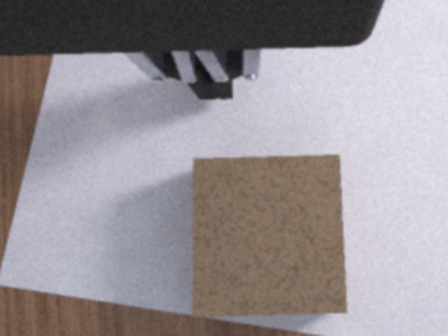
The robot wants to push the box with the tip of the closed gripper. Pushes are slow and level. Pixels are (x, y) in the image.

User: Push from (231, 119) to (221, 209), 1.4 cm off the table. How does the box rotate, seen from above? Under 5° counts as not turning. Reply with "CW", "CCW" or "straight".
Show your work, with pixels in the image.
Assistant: In the image, it goes mostly down.
The center of mass is at (269, 234).
The push's line passes left of the center of mass.
Pushing down, left of the center of mass, turns it counterclockwise.
Answer: CCW
